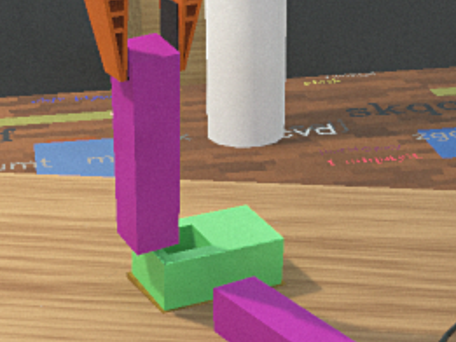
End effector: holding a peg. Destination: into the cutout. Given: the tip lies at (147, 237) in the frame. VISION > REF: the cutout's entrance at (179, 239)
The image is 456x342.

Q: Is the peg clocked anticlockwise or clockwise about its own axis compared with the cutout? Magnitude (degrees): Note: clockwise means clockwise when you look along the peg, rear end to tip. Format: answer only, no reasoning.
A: Anticlockwise, 3°
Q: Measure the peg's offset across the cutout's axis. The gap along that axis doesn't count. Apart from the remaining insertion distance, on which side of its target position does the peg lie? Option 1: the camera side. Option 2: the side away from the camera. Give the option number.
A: 1
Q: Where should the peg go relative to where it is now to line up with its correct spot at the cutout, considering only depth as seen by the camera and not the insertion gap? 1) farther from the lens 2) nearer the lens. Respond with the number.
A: 1
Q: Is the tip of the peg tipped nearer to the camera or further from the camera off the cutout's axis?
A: Further
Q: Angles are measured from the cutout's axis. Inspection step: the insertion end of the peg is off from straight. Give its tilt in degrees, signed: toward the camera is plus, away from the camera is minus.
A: -6°
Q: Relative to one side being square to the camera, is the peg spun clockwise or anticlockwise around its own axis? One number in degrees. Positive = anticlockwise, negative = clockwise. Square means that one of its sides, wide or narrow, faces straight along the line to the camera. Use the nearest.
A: 26
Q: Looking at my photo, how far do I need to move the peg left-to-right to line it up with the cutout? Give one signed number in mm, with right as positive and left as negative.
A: +17.5 mm
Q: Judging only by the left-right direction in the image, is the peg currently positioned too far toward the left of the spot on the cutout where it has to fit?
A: Yes
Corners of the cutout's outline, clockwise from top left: (148, 233), (191, 224), (212, 244), (167, 254)
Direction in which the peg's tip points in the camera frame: [0.00, 0.75, 0.66]
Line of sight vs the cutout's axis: 62°
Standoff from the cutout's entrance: 0.0043 m
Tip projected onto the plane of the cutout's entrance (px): (148, 244)
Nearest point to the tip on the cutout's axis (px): (179, 232)
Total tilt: 6°
